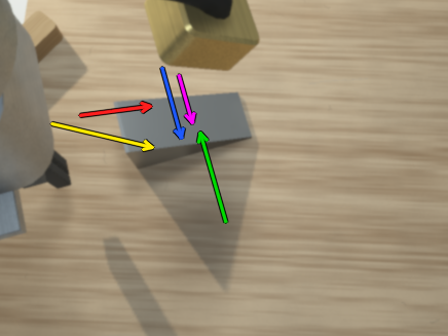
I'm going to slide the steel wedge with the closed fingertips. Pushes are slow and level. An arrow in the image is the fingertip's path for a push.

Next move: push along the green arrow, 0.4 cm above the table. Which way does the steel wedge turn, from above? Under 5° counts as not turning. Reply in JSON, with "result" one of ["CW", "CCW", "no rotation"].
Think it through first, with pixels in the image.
The push goes from (225, 221) to (200, 133).
In the image, it goes mostly up.
The center of mass is at (170, 128). Projected to the push's height, it's at (172, 133).
The push's line passes right of the center of mass.
Pushing up, right of the center of mass, turns it counterclockwise.
Answer: {"result": "CCW"}
